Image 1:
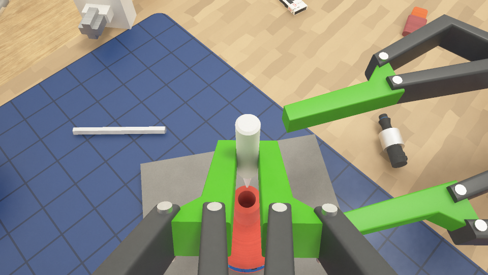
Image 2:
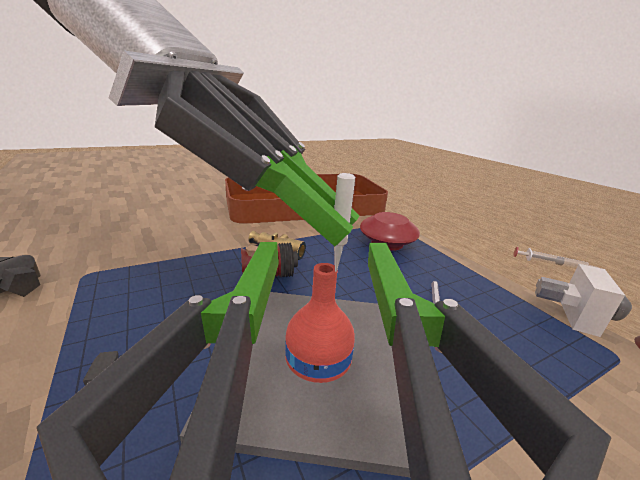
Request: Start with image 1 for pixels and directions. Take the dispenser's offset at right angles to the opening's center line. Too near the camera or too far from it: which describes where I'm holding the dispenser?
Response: Too far from it.
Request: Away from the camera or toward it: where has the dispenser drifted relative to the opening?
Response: Away from it
